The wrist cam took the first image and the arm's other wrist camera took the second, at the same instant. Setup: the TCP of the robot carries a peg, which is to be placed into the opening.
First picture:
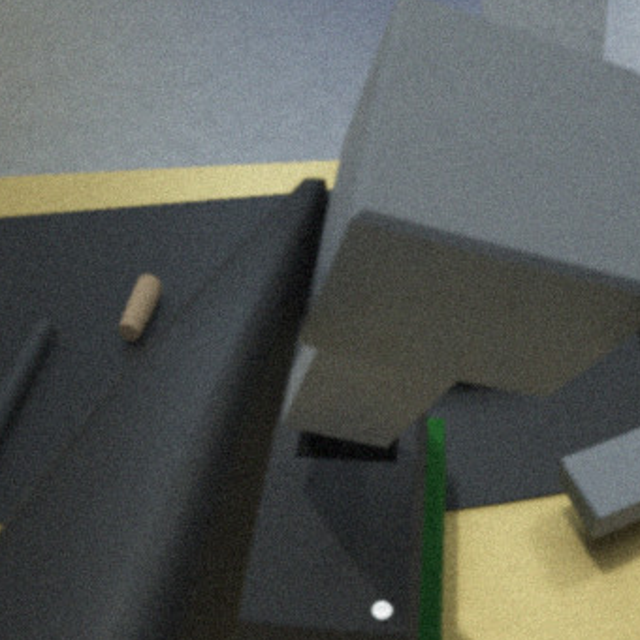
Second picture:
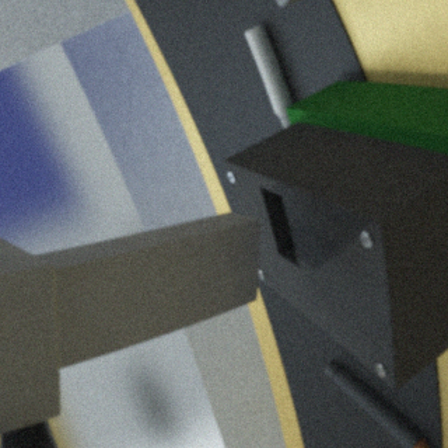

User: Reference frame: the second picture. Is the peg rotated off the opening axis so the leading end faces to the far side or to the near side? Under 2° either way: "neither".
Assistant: Far side
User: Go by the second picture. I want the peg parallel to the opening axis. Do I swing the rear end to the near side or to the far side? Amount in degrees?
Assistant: Far side, 28°
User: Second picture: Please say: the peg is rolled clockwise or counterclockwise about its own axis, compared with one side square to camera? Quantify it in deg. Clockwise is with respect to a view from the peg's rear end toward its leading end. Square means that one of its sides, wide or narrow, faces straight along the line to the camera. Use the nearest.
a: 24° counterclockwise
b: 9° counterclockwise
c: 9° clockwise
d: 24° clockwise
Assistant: d
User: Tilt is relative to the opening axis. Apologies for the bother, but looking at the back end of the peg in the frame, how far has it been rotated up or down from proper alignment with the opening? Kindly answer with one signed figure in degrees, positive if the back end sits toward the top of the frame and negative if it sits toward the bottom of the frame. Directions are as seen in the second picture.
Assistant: +8°
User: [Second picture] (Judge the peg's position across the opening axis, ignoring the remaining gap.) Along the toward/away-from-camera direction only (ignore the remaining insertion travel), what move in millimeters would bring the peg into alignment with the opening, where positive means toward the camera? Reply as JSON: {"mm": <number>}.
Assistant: {"mm": -4}
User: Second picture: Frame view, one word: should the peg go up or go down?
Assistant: up
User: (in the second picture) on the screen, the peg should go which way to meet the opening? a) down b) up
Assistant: b
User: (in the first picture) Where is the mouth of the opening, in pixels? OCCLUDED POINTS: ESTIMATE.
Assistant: (348, 438)
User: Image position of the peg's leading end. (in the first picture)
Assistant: (337, 411)
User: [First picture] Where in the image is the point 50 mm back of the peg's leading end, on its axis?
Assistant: (389, 336)
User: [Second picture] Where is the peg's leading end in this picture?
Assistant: (245, 255)
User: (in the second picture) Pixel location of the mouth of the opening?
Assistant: (280, 227)
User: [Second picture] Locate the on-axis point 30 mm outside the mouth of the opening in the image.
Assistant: (206, 267)
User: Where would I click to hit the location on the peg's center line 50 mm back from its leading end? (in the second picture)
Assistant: (120, 292)
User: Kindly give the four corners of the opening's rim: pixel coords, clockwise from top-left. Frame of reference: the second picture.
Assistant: (259, 186), (281, 196), (299, 268), (278, 254)
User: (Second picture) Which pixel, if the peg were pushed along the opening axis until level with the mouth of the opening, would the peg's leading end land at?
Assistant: (287, 231)
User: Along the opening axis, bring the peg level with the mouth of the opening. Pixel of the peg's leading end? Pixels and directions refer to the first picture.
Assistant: (346, 452)
